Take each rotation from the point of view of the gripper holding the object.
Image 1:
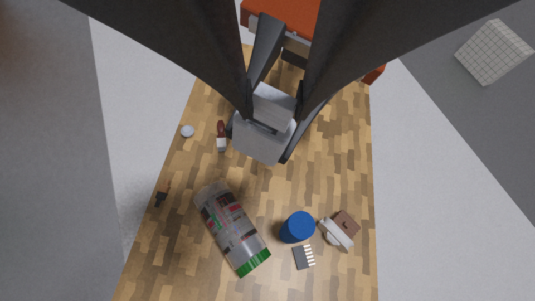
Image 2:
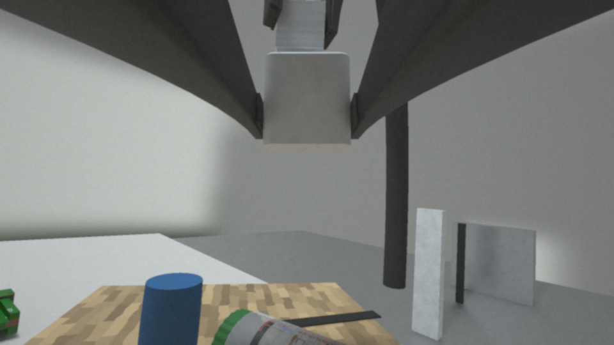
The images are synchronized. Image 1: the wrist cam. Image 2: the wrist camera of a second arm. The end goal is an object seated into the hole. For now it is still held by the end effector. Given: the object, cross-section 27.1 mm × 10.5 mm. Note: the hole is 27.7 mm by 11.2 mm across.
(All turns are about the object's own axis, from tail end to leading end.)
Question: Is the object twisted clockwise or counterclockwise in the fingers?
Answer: clockwise

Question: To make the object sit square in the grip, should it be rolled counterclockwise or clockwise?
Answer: counterclockwise
